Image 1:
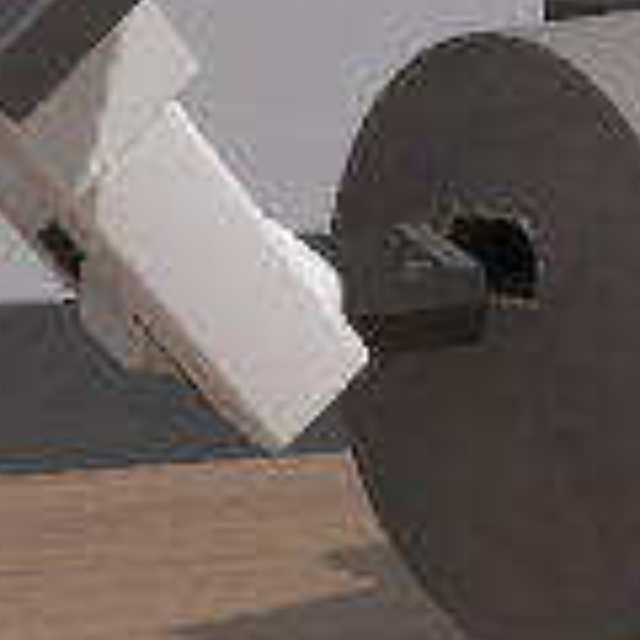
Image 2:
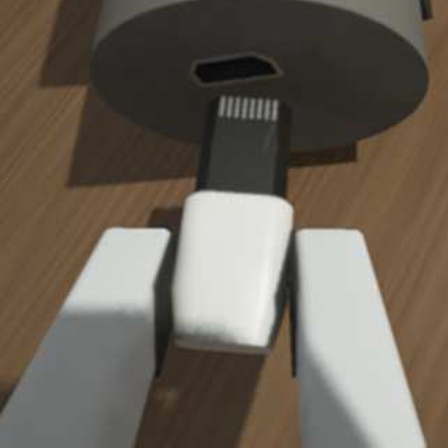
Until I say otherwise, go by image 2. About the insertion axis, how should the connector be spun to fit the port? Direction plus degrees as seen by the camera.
CCW 20°

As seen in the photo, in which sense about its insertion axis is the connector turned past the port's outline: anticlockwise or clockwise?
clockwise

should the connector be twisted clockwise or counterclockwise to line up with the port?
counterclockwise

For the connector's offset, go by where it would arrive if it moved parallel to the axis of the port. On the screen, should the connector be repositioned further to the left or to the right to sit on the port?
It should be repositioned further to the left.

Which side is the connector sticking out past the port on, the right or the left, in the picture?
right

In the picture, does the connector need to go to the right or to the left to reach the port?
It needs to go to the left.

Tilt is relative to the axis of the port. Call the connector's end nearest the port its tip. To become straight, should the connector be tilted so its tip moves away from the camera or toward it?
It should be tilted so its tip moves toward the camera.

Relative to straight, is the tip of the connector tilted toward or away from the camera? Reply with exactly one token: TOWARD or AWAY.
AWAY

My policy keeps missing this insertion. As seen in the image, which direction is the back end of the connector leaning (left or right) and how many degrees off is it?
Left, 3 degrees

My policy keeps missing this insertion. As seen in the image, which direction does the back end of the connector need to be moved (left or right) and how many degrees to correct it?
Right, 3 degrees
